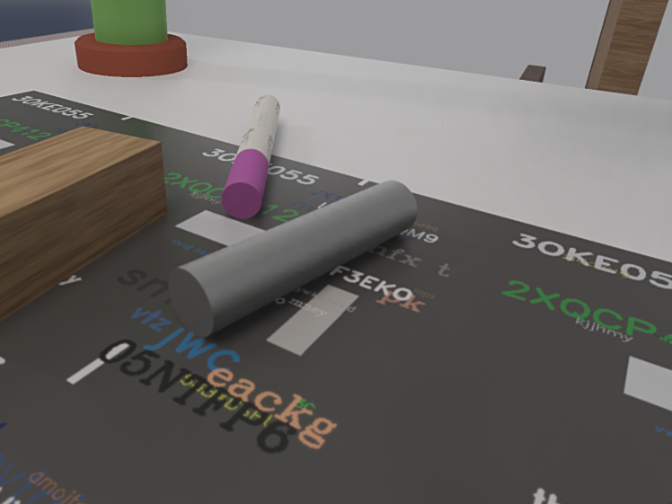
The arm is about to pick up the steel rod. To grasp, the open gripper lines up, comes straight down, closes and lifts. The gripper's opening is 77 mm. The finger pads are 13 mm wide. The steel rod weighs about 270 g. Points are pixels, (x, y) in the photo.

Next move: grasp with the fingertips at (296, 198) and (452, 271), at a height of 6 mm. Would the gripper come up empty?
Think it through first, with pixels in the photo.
Way in: clear.
The fingers overlap it by 16 mm from their tips.
Width at the pads: 21 mm
Once gripped, the pads press on it head-on.
Weight: about 270 g
Center of mass: (310, 246), 32 mm horizontally from the middle of where it's gripped
The pads can hold that.
Answer: No.
